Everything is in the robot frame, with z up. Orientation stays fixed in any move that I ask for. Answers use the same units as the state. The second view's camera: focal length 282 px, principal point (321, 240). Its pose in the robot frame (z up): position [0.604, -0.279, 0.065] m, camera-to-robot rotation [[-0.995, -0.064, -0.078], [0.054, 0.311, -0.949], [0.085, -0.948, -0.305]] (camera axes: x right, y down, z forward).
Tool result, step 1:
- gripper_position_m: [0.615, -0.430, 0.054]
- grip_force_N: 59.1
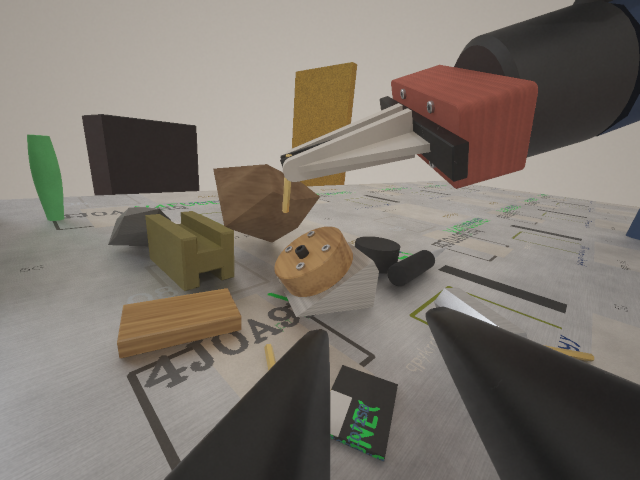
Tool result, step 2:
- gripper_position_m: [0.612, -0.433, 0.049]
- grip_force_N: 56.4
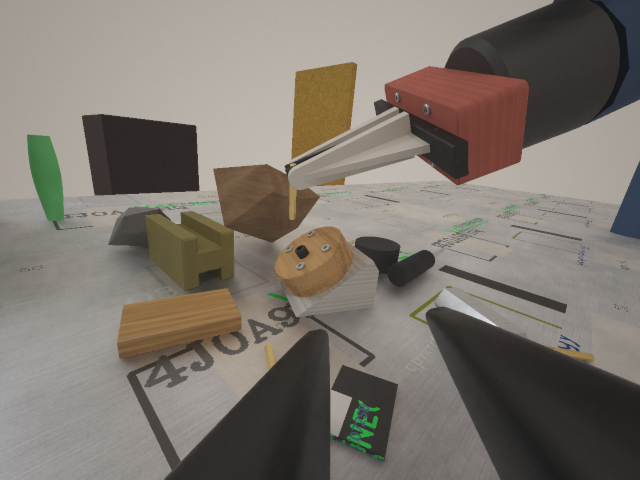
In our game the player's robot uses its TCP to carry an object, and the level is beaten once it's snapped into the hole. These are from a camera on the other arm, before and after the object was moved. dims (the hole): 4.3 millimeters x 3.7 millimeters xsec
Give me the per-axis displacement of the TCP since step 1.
[-0.003, -0.003, -0.005]

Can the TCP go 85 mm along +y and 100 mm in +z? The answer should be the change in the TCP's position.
[0.000, 0.085, 0.100]

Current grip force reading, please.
56.4 N
